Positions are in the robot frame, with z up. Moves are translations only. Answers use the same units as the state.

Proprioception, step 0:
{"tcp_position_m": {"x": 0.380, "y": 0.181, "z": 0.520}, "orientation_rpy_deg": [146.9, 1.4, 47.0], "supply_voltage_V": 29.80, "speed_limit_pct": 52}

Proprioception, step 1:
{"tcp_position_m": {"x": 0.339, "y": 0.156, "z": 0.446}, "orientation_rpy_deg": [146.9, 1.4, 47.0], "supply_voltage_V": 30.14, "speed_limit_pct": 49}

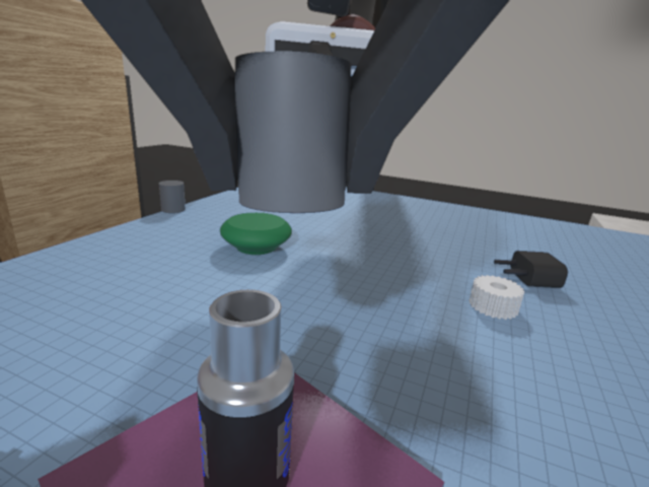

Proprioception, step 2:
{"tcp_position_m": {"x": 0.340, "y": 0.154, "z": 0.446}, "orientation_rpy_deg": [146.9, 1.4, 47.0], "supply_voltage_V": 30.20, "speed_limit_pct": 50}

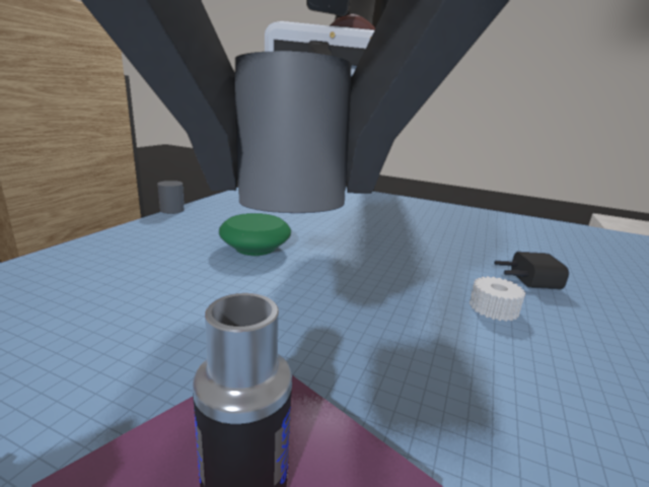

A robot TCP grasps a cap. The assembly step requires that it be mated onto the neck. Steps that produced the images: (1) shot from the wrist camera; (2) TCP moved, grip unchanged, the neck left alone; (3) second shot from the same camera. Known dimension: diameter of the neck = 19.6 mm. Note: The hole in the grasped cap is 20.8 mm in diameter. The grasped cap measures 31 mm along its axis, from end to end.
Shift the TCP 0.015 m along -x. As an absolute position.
{"x": 0.325, "y": 0.154, "z": 0.446}

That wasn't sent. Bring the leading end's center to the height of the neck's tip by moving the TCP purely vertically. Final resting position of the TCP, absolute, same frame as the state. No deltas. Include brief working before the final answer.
Now at {"x": 0.340, "y": 0.154, "z": 0.446}
Move by {"x": 0.000, "y": 0.000, "z": -0.031}
x: 0.340 + 0.000 = 0.340
y: 0.154 + 0.000 = 0.154
z: 0.446 - 0.031 = 0.415
Answer: {"x": 0.340, "y": 0.154, "z": 0.415}

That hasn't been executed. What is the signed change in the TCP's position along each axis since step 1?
{"x": 0.001, "y": -0.002, "z": 0.000}
